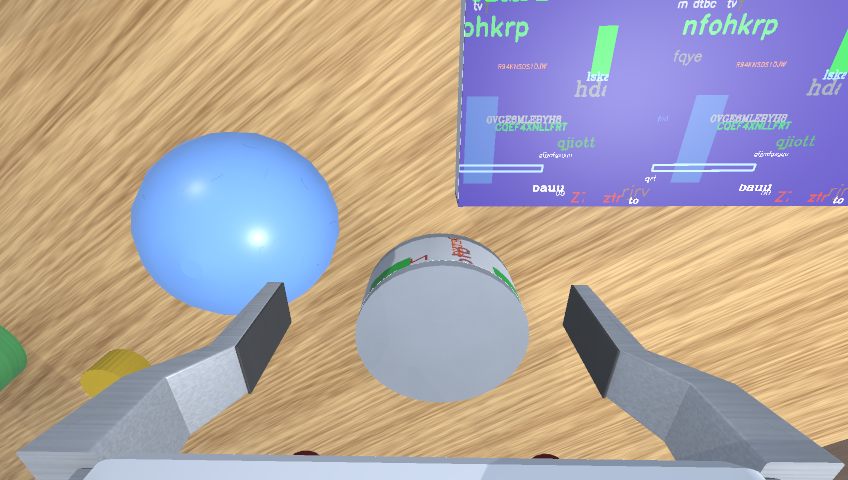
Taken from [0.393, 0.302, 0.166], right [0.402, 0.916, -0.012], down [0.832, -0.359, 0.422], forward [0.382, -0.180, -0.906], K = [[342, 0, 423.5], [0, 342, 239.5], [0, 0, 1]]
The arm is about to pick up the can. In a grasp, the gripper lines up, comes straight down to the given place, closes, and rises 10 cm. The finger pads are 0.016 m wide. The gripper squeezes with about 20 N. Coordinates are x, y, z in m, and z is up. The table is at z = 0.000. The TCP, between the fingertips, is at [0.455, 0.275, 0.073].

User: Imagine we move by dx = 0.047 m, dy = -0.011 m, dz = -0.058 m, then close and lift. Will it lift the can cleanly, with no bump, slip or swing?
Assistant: Yes.
